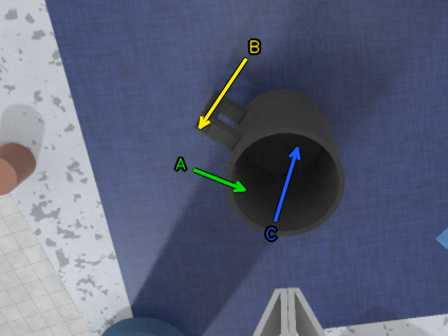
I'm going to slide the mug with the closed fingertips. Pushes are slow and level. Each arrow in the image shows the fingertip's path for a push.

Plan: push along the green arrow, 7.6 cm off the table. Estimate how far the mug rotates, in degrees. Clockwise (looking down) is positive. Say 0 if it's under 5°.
-16
